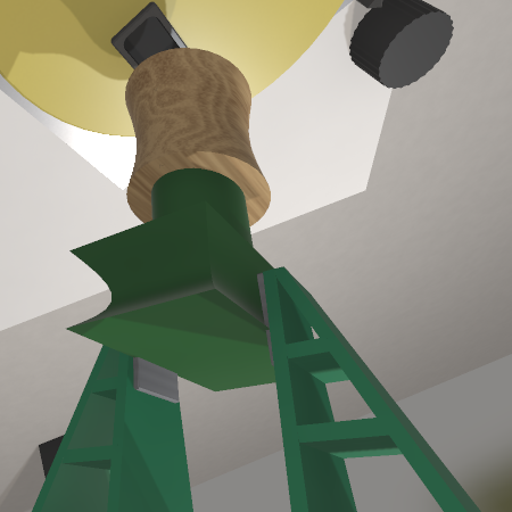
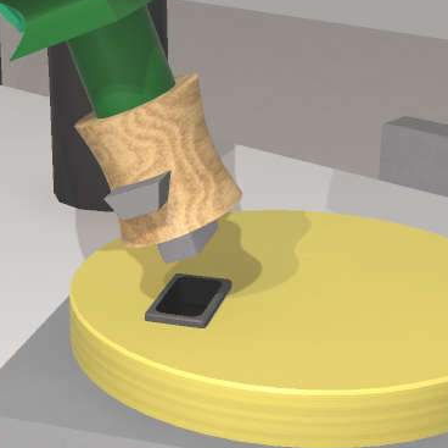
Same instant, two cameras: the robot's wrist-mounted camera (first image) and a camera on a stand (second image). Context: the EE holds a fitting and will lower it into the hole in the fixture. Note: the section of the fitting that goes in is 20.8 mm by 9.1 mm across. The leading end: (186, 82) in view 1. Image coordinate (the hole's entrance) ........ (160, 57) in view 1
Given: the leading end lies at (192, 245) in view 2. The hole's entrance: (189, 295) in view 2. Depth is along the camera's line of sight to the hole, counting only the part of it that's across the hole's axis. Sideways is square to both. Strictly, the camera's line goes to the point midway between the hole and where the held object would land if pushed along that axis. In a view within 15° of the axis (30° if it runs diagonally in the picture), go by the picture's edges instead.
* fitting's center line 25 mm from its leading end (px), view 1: (194, 158)
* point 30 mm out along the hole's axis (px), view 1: (206, 114)
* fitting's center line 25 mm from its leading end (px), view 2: (155, 148)
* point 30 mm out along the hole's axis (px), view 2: (190, 178)
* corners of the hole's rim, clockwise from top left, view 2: (179, 275), (224, 280), (199, 317), (152, 311)
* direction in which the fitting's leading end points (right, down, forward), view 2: [0.37, 0.91, 0.20]
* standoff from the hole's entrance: 13.9 mm
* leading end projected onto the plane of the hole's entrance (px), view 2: (192, 299)
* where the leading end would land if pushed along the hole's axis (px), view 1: (166, 58)
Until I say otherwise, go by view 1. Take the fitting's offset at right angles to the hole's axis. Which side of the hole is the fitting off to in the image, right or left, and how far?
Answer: Right, 1.1 mm
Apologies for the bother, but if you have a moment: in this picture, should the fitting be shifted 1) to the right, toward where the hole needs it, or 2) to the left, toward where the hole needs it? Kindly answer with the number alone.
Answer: 2
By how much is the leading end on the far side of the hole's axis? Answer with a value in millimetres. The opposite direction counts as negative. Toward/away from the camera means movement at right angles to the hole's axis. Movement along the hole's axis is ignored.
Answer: 1.7
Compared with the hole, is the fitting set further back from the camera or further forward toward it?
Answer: Further back
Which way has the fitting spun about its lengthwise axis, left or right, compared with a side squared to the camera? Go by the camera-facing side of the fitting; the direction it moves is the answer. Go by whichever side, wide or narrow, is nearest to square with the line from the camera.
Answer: left
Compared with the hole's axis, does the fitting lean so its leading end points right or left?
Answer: right
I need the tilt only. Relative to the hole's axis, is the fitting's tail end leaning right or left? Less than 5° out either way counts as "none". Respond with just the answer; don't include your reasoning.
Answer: left
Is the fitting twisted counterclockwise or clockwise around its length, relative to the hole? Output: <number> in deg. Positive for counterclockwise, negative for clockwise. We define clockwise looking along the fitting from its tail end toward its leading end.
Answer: 0
